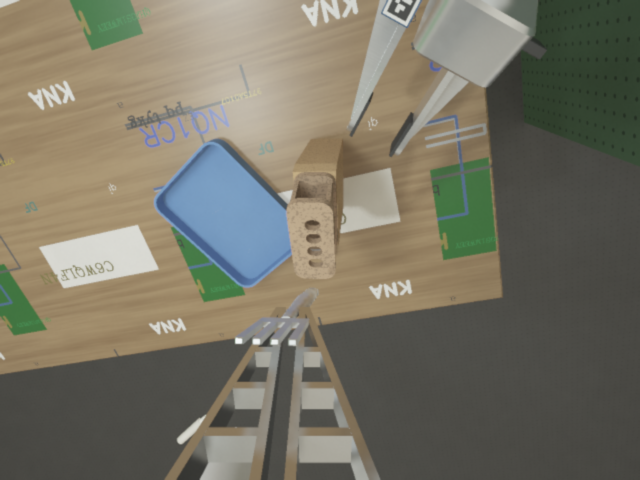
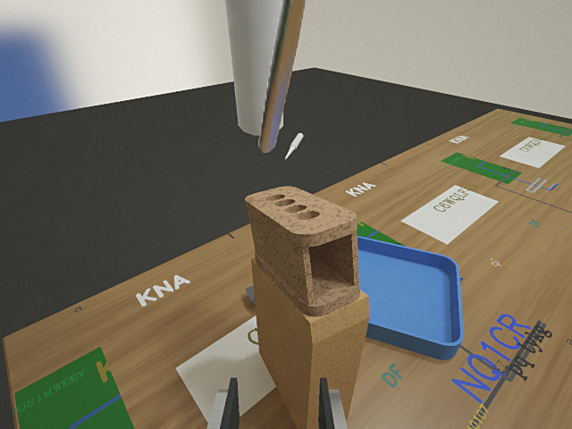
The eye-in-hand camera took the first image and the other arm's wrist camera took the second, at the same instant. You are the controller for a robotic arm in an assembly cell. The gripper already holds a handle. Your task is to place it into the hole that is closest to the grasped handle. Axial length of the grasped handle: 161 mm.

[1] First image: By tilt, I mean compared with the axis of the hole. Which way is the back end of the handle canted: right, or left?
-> It's canted left.
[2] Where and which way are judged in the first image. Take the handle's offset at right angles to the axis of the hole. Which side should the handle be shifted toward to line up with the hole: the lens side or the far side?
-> the lens side
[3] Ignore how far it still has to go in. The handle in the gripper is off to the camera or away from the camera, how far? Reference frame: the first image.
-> Away from the camera, 4 mm.
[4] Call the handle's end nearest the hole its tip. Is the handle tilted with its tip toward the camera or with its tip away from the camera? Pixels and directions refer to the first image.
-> It's tilted 41.8° with its tip away from the camera.
